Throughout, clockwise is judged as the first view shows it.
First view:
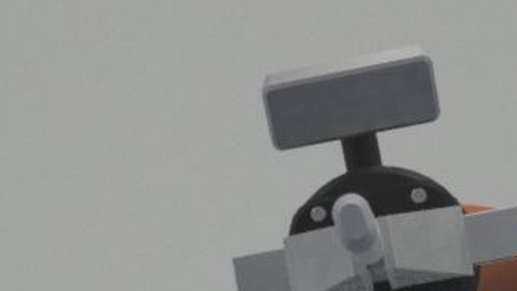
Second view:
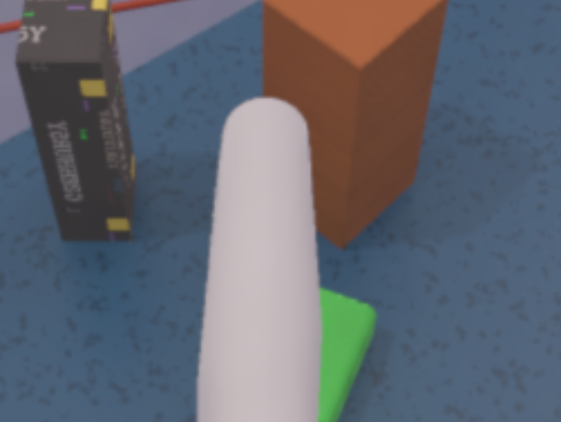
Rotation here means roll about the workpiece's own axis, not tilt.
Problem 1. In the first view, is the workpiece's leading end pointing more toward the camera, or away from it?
toward
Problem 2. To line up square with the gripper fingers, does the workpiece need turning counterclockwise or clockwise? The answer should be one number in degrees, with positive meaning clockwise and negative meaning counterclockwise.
+7
